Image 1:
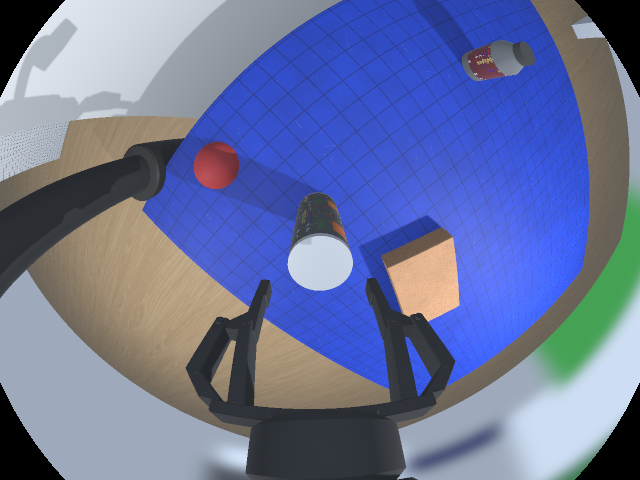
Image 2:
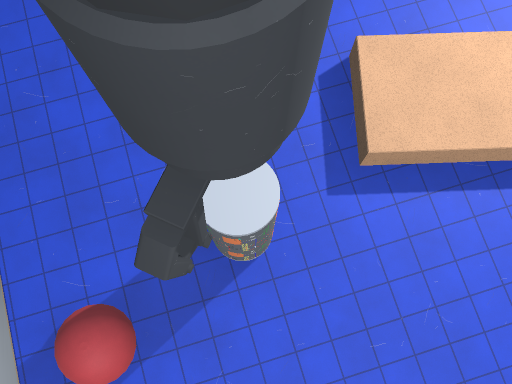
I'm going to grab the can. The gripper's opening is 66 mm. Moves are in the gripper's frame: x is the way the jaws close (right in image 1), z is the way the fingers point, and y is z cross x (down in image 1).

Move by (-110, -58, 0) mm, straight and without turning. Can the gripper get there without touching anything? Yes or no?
Yes

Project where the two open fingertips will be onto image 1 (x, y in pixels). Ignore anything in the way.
(128, 215) and (194, 208)

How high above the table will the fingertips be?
164 mm
